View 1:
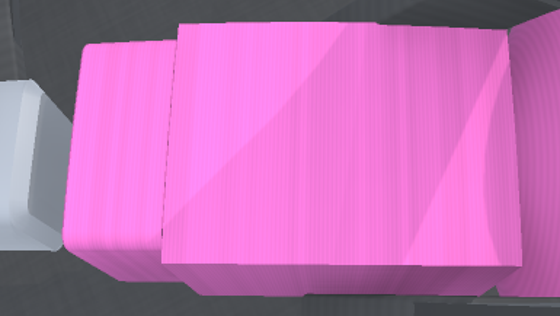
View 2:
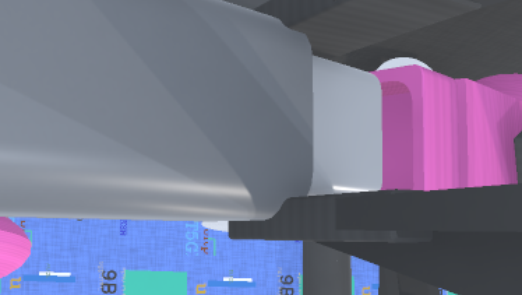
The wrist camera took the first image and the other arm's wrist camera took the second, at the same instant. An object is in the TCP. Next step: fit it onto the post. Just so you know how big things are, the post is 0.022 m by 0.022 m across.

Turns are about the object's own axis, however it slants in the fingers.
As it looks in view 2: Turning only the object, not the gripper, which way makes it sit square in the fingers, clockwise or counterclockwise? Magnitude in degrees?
Clockwise, 9 degrees
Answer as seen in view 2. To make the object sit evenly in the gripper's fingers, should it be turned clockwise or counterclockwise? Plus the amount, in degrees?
Clockwise, 9 degrees
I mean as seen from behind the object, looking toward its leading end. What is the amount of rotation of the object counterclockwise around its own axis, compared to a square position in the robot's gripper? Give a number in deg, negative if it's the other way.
-9
